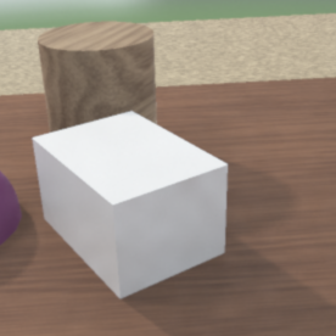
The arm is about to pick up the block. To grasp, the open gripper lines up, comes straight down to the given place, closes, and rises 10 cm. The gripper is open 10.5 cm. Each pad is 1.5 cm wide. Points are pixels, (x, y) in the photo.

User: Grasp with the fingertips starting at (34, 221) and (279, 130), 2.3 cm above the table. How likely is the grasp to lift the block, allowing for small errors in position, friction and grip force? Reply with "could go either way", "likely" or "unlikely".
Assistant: likely
